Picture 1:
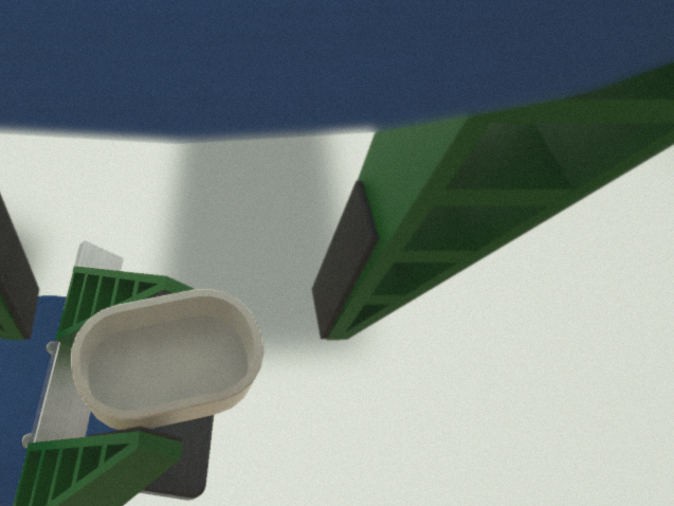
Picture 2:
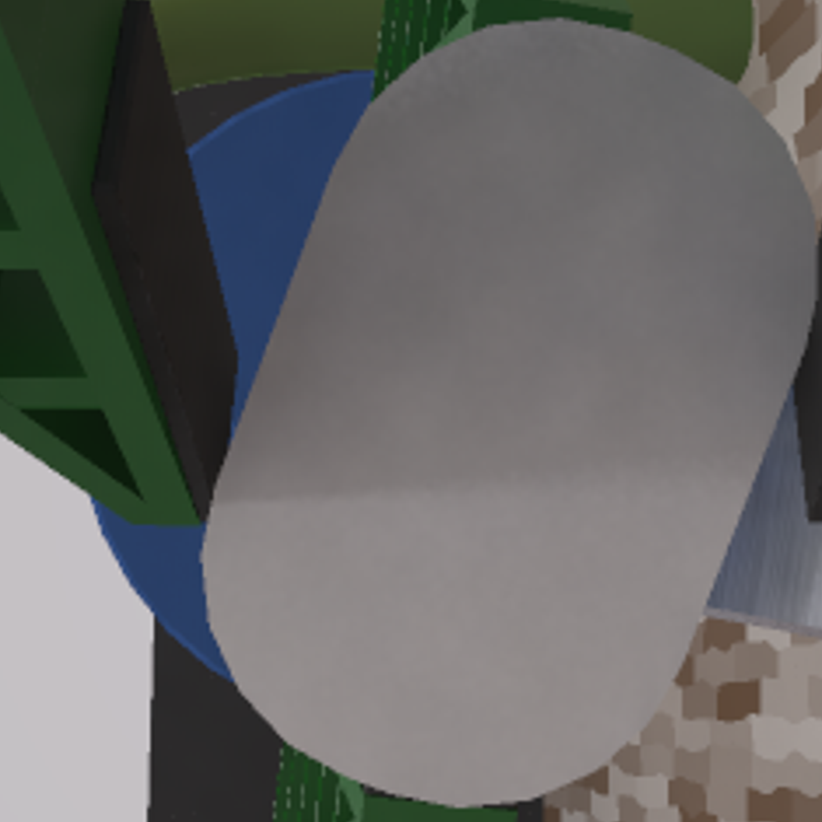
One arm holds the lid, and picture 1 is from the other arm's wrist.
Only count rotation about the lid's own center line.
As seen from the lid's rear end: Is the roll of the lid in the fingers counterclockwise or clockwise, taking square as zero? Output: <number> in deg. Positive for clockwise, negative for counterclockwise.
21

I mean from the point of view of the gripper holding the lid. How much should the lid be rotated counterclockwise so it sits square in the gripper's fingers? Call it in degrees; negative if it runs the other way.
21
